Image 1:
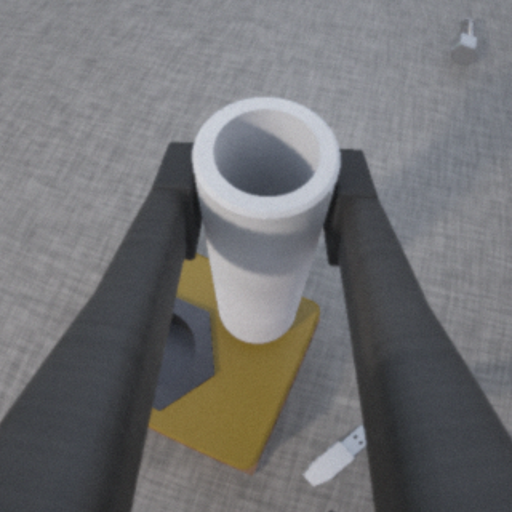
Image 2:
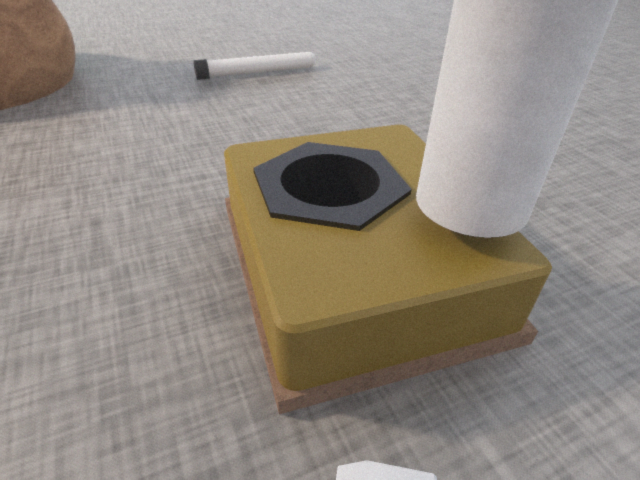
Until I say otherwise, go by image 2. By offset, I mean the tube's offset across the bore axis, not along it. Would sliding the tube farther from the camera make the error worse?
No

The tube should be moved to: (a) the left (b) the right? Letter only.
a
